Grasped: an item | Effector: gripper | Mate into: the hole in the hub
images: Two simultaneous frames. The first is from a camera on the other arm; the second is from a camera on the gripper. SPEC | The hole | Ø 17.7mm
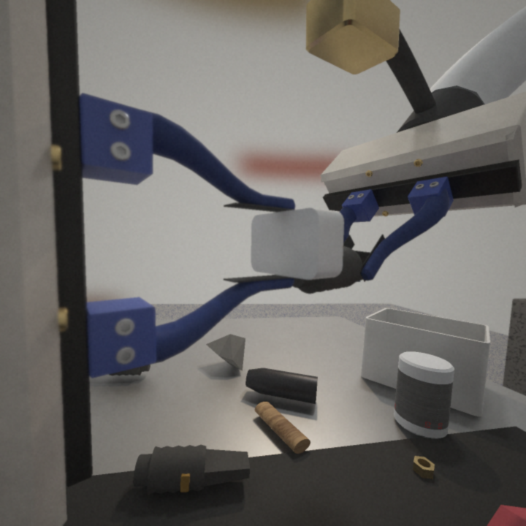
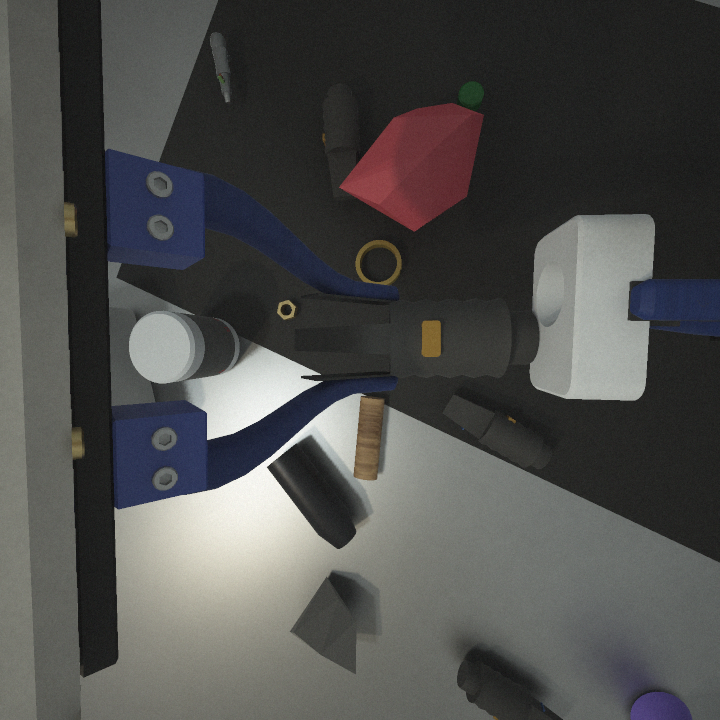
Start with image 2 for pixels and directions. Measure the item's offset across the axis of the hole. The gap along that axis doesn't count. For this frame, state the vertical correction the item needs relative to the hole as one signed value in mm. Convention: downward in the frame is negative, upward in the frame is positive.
+12.5 mm
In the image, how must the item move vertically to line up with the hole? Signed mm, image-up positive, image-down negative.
+12.5 mm
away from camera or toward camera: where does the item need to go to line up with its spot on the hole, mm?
toward camera, 11.8 mm
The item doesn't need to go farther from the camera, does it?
No, it doesn't.
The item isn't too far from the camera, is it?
Yes, it is.
